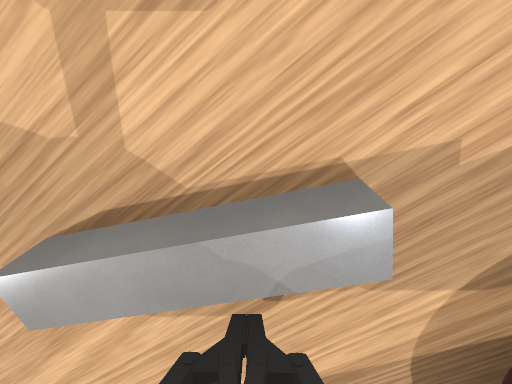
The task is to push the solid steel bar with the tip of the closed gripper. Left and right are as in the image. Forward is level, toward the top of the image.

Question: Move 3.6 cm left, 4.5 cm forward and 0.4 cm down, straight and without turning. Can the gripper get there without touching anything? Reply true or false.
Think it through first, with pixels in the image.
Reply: Path of the gripper's tip: (247, 321) to (163, 236)
Height above the table: 1.1 cm to 0.7 cm
After 2.4 cm, a finger hits the solid steel bar at (166, 310).
Answer: false
